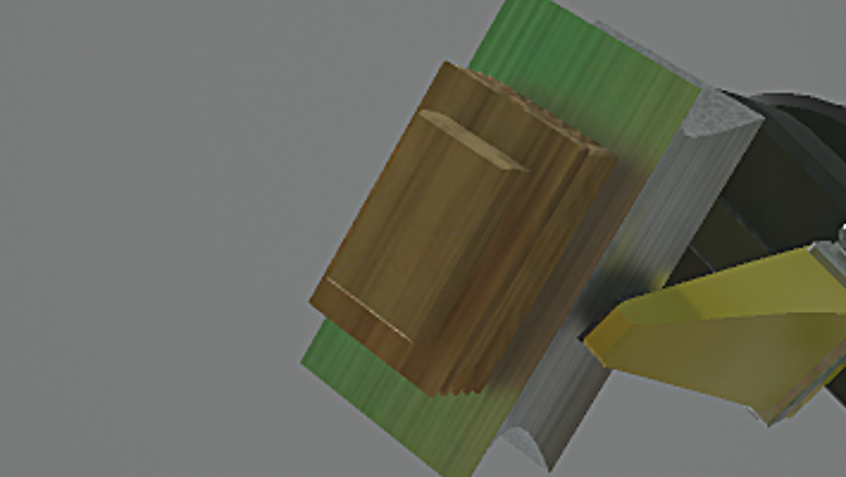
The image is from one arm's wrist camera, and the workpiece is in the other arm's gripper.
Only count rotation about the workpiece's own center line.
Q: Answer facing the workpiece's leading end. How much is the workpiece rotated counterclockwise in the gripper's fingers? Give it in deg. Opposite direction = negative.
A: +14
